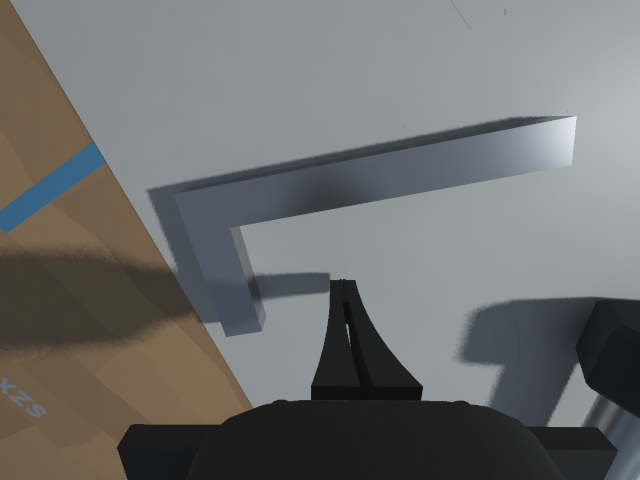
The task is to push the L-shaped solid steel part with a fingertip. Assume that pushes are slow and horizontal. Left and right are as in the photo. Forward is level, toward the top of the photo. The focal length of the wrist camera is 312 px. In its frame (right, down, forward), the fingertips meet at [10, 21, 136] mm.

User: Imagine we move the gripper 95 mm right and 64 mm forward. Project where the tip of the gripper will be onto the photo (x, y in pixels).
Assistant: [609, 134]

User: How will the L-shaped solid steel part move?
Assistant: It slides along with almost no turn.
